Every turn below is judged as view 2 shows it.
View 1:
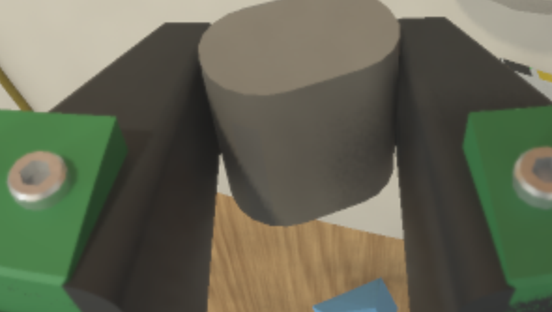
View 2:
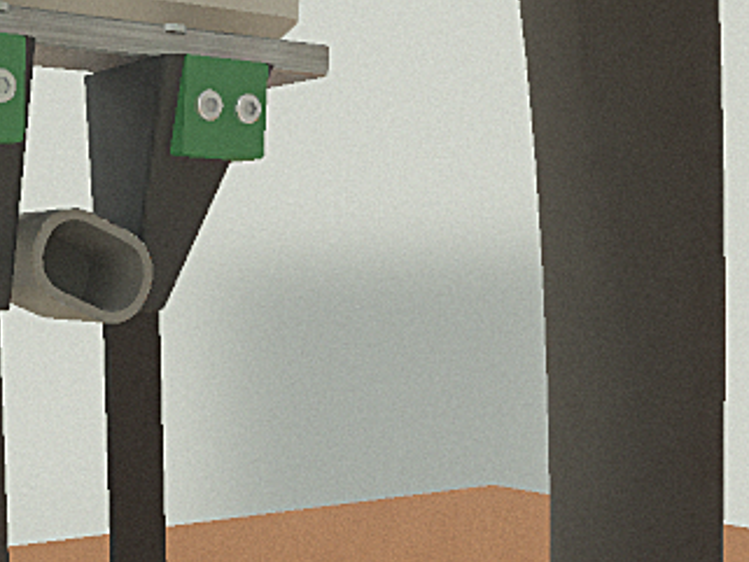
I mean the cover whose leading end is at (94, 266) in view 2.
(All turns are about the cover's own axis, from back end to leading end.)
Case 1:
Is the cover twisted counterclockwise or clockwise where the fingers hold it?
Clockwise
